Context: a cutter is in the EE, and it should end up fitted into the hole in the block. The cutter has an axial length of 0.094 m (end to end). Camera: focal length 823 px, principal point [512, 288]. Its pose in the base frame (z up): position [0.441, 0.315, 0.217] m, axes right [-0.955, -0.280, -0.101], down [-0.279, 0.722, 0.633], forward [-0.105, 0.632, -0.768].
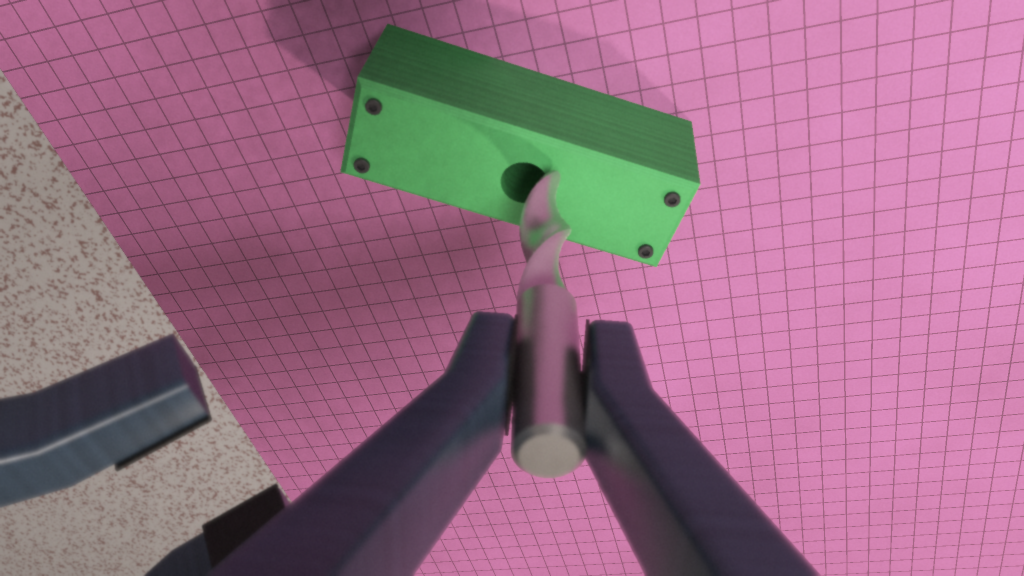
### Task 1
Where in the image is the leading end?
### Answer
[545, 189]
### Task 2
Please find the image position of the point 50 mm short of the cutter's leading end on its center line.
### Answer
[546, 300]
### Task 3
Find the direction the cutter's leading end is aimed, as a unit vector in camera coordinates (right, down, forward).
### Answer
[0.03, -0.56, 0.83]
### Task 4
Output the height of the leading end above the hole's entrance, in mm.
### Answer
3.6 mm
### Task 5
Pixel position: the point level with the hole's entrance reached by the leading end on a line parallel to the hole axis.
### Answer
[546, 181]
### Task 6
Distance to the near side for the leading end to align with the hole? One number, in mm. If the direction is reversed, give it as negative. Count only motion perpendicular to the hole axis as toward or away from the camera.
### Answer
-1.3
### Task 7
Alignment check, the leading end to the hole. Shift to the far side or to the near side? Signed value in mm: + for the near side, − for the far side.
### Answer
-1.3
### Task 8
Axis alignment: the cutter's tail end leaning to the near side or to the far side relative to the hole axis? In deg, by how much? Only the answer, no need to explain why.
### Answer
near side, 6°
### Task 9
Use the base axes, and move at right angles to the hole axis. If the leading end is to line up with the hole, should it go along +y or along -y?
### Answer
+y
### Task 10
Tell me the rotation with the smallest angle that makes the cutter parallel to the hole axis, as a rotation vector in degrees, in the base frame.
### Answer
[-7, 2, 0]
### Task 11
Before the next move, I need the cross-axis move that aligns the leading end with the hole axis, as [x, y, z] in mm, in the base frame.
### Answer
[5.2, 2.3, 0.0]
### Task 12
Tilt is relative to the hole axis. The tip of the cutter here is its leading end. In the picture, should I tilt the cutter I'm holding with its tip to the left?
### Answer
No
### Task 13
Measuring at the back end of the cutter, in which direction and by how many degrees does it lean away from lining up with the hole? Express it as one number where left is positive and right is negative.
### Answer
-4°
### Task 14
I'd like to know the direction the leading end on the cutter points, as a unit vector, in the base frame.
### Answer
[0.04, 0.12, -0.99]
